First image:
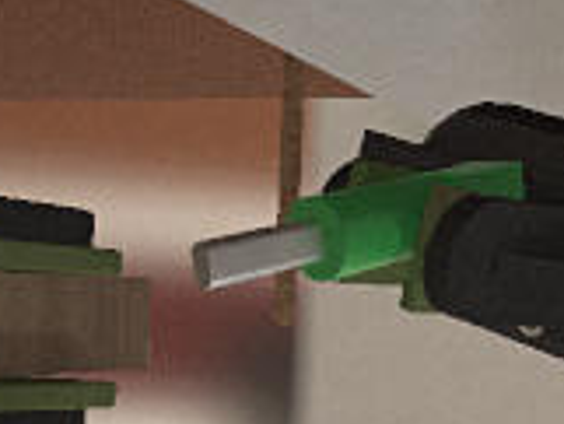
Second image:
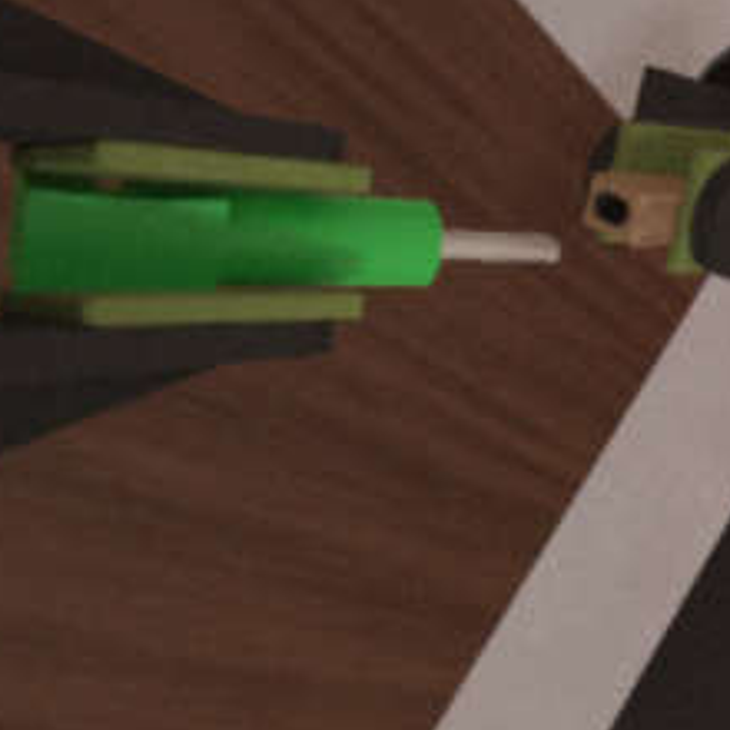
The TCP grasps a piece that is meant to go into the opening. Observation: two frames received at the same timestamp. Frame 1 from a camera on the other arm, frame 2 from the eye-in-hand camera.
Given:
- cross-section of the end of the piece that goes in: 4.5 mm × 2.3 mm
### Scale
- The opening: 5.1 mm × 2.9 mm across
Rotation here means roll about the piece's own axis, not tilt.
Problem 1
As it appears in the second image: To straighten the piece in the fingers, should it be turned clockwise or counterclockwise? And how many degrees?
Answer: 14 degrees counterclockwise
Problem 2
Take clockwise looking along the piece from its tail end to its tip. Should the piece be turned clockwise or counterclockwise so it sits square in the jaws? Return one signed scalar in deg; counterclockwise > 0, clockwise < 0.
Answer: 14
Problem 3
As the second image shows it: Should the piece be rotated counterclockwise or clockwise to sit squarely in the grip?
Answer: counterclockwise
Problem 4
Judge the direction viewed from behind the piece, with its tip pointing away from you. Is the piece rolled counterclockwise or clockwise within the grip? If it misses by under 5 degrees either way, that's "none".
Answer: clockwise
